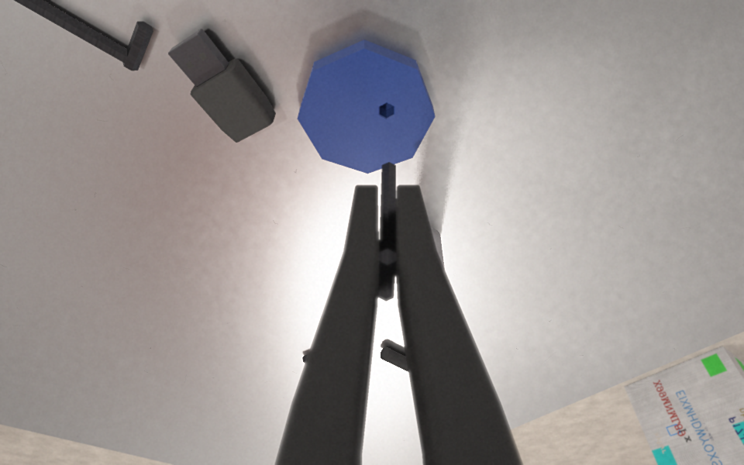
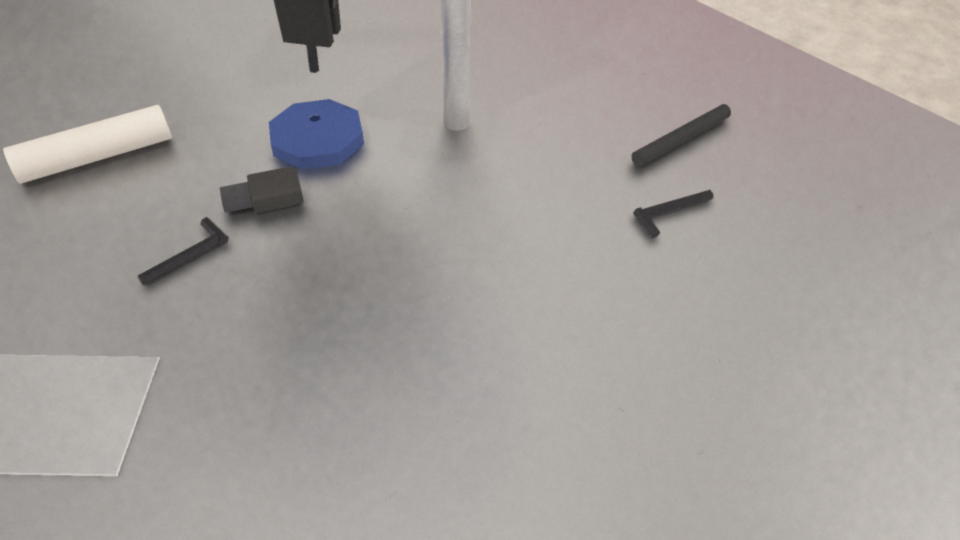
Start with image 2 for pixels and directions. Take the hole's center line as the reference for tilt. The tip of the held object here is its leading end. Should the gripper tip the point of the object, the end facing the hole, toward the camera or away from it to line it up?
Toward the camera

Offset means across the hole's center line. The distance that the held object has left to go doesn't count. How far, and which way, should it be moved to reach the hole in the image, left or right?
3.4 mm left

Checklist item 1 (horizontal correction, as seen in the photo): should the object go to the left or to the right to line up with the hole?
Left

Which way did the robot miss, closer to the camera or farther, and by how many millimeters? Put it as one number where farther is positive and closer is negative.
-1.4 mm

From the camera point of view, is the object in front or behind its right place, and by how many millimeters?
In front, 1.4 mm
